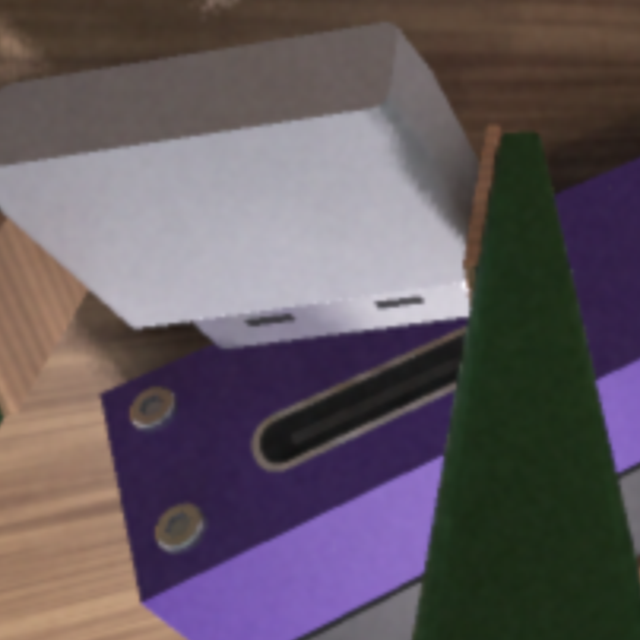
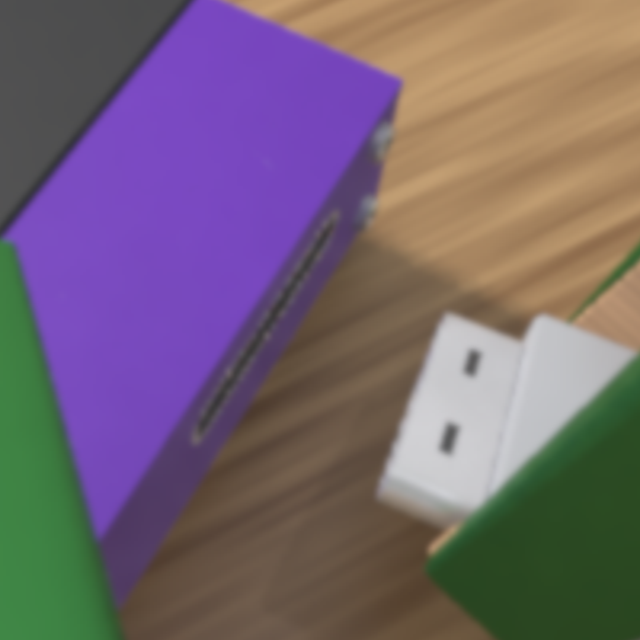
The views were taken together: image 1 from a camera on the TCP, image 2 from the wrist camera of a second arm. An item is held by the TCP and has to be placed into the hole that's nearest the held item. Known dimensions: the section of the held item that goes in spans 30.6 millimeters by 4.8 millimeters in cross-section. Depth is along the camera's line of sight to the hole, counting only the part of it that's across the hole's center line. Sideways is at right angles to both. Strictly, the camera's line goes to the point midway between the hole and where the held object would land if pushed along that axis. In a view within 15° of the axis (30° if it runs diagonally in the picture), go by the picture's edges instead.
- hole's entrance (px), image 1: (394, 388)
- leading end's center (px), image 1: (355, 311)
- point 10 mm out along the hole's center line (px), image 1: (373, 346)
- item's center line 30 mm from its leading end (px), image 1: (216, 138)
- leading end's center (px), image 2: (412, 398)
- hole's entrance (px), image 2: (268, 322)
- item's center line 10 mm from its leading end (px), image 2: (503, 436)
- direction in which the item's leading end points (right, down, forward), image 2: [-0.90, -0.37, 0.22]
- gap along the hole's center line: 17.5 mm
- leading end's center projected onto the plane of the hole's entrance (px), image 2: (268, 322)
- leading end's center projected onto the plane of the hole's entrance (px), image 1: (394, 388)
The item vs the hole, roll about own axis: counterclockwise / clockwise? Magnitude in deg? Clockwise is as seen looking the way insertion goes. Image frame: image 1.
clockwise, 24.6°
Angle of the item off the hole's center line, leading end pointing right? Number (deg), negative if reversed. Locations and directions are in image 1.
+6.8
